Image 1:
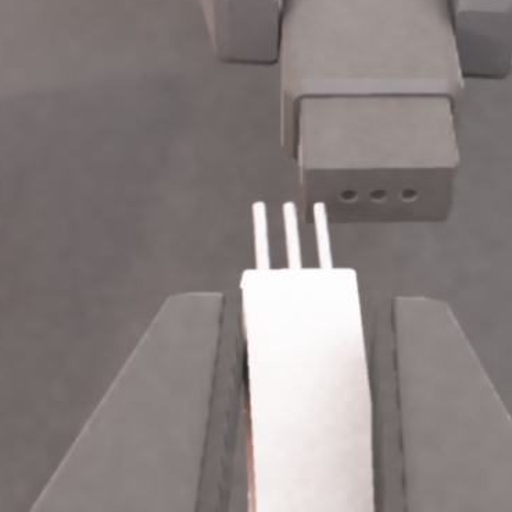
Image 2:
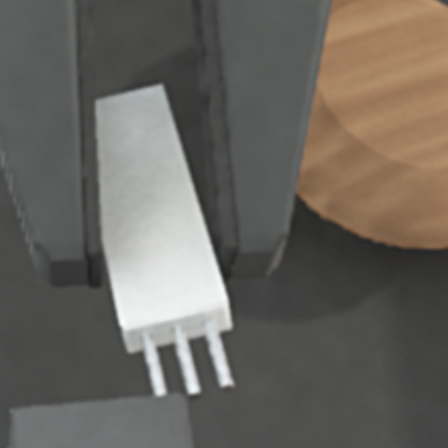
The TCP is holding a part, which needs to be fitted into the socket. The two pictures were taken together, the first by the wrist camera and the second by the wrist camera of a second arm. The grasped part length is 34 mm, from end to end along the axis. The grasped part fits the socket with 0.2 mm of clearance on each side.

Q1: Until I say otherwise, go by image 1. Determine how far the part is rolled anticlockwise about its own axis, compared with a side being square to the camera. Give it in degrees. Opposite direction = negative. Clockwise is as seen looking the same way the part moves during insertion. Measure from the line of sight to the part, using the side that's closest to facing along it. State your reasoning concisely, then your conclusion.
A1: Across its tip, its midline runs from x=253, y=206 to x=325, y=206
Square to the camera, that would run from x=253, y=209 to x=325, y=202
So it's rolled about 12° clockwise
So: -12

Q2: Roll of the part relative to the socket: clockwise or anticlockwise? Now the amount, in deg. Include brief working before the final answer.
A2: Across its tip, its midline runs from x=253, y=206 to x=325, y=206
Matched to the socket, that would run from x=253, y=208 to x=325, y=203
So it's rolled about 8° clockwise
So: 8° clockwise

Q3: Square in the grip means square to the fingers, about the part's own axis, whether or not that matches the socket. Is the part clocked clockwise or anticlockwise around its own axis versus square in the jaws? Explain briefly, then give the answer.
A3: Across its tip, its midline runs from x=253, y=206 to x=325, y=206
Square in the fingers, that would run from x=253, y=209 to x=325, y=203
So it's rolled about 9° clockwise
So: Clockwise

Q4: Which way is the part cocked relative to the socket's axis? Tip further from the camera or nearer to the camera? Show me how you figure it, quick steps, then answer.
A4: Tip at x=289, y=206
20 mm back along its center line: x=311, y=451
If it were straight, that would be at x=292, y=438
The difference has a component of 16.9 px further from the camera
At about 6.9 px/mm, that's 16.9 / 6.9 = 2.4 mm
Its back end leans asin(2.4 / 20) = 7° that way, so its tip points nearer to the camera
So: Nearer

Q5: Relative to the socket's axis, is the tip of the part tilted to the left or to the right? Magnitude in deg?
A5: 3° left

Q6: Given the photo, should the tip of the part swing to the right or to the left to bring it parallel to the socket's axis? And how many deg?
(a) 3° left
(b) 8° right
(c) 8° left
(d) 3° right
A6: d

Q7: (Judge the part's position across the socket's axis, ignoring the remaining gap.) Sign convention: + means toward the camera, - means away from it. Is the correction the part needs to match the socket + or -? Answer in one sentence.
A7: The correction is -.

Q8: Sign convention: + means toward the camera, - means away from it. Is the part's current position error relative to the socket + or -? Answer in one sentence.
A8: The error is +.
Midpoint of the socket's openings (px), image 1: x=378, y=196
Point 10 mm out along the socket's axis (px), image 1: x=388, y=297
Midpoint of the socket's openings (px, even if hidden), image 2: x=97, y=425
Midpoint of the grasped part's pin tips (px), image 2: x=194, y=395
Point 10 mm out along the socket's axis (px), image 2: x=86, y=315
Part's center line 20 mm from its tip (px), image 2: x=147, y=213
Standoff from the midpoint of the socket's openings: 1.4 mm
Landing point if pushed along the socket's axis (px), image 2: x=197, y=412
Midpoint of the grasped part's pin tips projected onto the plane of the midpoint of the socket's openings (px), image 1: x=289, y=192

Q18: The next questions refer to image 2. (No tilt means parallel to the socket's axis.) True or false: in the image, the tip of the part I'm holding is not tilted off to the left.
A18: True

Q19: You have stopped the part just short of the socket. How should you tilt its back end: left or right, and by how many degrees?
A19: Right, 4°
